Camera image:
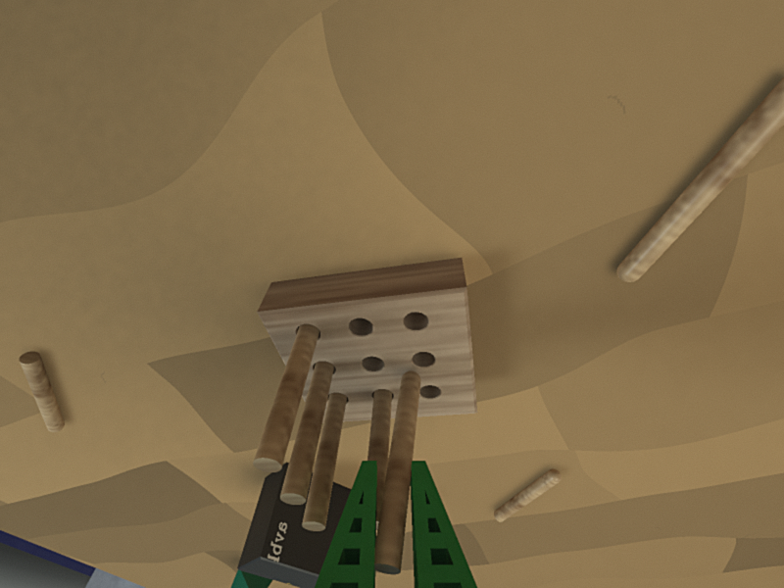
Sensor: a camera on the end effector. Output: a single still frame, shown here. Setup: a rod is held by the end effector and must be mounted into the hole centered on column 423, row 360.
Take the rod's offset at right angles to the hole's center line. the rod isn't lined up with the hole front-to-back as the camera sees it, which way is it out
back, away from the camera
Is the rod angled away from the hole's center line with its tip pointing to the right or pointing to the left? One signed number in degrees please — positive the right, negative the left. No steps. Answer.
5.4
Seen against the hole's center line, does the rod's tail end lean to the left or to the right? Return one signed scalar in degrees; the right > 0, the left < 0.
-5.4
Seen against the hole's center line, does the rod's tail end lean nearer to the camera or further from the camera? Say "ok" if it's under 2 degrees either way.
ok
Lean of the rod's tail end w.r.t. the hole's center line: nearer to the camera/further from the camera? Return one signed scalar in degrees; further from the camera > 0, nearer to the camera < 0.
0.0
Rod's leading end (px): [411, 373]
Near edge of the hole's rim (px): [423, 352]
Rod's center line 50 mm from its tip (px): [386, 563]
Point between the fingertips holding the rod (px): [393, 466]
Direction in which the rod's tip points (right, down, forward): [0.15, -0.62, 0.77]
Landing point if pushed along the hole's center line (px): [412, 372]
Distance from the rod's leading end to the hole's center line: 6.4 mm
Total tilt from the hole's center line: 5.4 degrees
